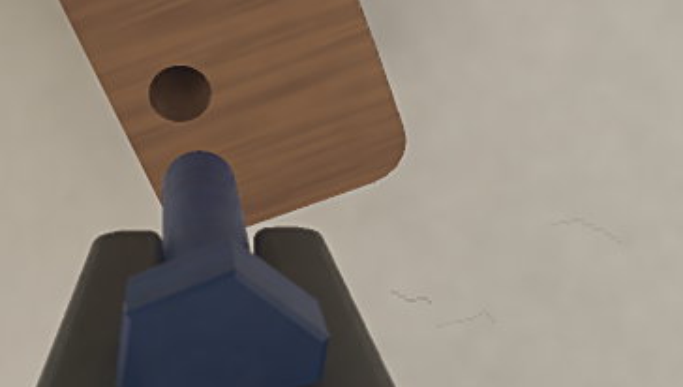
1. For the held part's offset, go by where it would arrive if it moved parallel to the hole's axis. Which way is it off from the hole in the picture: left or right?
Right
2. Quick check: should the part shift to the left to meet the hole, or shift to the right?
It should shift to the left.
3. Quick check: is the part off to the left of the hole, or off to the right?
It's off to the right.
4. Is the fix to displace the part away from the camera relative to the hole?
Yes
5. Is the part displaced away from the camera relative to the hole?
No
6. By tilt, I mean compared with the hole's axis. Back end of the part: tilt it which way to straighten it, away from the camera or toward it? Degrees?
Away from the camera, 16°
